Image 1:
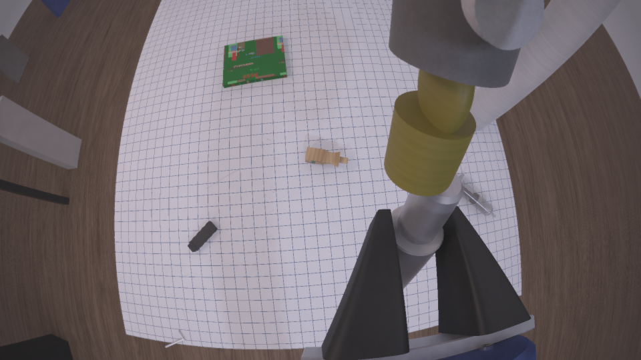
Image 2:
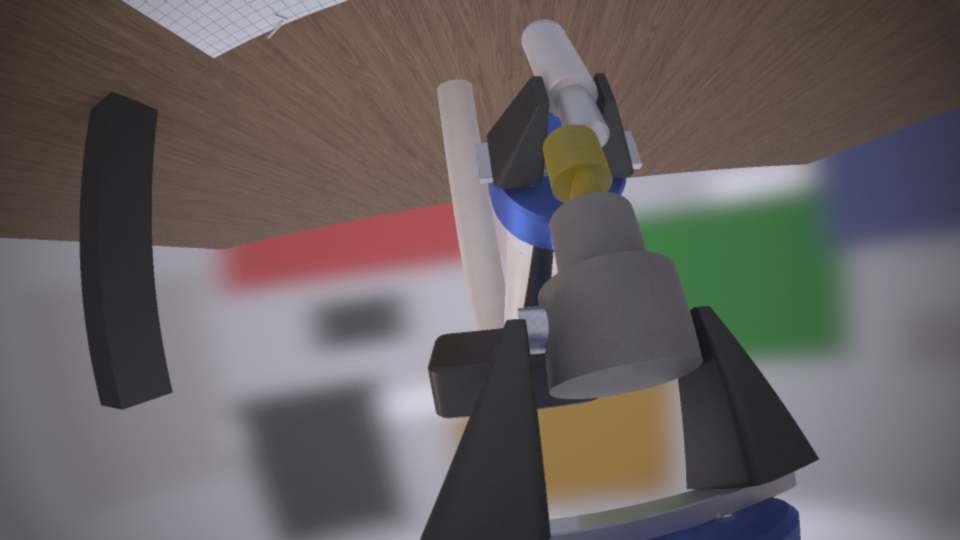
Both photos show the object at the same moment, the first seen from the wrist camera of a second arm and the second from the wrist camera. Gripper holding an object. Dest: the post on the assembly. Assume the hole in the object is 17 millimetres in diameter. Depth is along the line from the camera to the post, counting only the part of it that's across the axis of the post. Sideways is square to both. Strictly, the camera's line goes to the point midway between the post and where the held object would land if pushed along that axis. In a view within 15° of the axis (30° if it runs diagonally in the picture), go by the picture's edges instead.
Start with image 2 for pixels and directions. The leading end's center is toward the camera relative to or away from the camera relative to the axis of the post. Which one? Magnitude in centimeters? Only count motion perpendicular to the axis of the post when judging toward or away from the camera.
0.5 cm toward
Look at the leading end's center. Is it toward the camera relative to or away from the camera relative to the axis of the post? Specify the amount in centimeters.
0.5 cm toward
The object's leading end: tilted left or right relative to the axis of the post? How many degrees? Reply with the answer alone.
2° right
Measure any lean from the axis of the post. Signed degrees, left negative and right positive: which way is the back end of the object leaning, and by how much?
-2°
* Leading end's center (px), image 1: (418, 168)
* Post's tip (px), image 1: (442, 180)
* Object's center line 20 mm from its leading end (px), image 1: (436, 112)
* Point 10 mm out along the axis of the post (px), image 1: (453, 156)
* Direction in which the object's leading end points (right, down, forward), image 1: [0.03, 0.66, 0.75]
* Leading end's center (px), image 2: (570, 145)
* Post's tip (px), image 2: (590, 139)
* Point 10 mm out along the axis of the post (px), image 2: (597, 157)
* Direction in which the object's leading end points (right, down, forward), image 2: [-0.05, -0.87, 0.49]
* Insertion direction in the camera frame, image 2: [-0.09, -0.86, 0.50]
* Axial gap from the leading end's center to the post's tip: 0.4 cm
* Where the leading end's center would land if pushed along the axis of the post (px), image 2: (568, 138)
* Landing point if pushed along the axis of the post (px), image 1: (415, 177)
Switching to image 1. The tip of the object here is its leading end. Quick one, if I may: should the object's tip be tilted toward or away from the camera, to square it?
Toward
